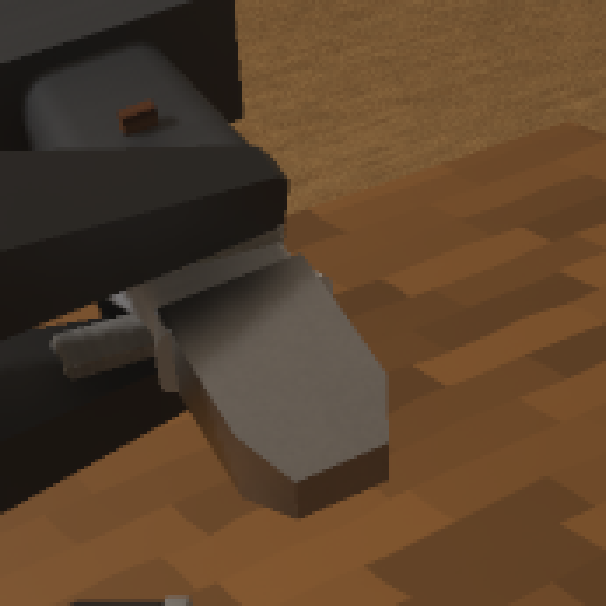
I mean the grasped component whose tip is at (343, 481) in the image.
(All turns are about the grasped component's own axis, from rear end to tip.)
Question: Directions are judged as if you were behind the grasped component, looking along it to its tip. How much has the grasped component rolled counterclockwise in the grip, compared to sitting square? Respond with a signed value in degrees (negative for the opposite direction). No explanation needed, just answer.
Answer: -8
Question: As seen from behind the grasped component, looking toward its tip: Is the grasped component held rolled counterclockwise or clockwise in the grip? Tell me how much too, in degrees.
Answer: clockwise, 8 deg
